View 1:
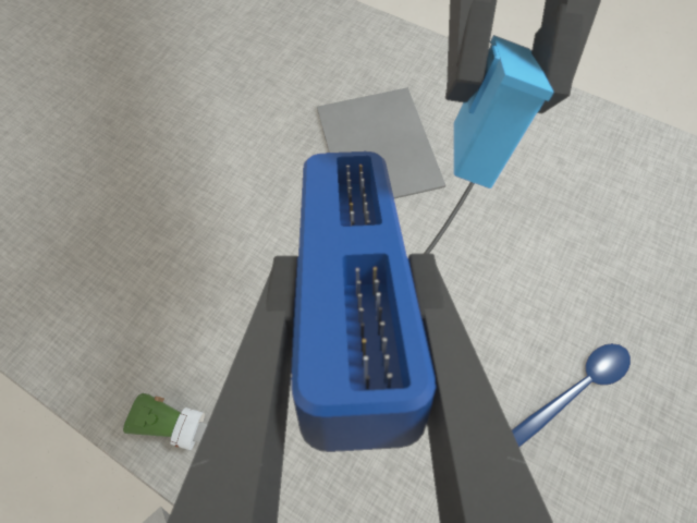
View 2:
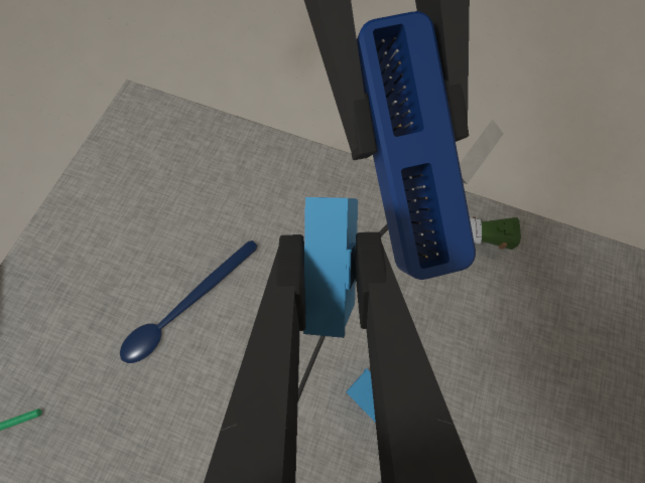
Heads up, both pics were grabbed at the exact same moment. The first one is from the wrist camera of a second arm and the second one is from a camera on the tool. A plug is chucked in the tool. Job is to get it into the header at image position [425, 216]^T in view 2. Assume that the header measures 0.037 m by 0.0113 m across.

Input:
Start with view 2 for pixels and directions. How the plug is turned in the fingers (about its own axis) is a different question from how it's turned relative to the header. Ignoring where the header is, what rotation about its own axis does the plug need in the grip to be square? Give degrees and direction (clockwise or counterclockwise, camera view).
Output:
3° counterclockwise

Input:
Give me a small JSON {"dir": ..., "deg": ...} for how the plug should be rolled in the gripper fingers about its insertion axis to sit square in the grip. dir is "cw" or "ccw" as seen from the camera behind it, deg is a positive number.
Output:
{"dir": "ccw", "deg": 3}

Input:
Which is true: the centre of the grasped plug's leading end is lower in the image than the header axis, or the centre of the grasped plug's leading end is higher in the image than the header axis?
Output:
Lower

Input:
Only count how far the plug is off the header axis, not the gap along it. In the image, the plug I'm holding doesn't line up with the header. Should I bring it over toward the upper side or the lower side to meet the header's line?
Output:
upper

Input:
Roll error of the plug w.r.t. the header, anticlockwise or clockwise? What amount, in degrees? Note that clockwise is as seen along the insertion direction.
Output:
Clockwise, 14 degrees

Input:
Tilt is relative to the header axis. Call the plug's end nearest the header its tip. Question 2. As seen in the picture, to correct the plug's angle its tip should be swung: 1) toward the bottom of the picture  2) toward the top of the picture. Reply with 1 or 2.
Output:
1

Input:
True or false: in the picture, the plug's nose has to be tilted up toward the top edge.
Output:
False

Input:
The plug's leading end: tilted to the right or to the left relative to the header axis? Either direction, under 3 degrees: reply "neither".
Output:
Right

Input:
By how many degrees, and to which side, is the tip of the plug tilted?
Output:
17° to the right

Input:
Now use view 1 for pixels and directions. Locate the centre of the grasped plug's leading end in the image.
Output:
(470, 152)

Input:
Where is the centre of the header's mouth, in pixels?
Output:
(357, 187)

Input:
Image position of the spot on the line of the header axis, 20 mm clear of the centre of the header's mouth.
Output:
(356, 122)

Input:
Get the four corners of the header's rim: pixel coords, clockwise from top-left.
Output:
(336, 156), (370, 155), (383, 224), (340, 226)

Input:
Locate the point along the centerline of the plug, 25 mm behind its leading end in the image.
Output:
(515, 67)

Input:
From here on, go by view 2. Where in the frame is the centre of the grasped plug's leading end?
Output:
(340, 252)

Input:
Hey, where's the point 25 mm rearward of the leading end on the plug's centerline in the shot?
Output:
(326, 267)

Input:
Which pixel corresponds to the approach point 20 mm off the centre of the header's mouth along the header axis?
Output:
(448, 217)

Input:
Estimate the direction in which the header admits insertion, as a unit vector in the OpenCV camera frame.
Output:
[-0.09, -0.08, 0.99]

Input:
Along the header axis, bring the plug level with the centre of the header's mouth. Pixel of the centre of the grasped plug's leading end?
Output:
(337, 250)

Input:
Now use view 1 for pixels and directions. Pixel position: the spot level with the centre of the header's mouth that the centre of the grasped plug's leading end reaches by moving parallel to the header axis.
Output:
(466, 173)

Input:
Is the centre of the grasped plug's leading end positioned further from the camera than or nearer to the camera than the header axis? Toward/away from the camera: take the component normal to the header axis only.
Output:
Further
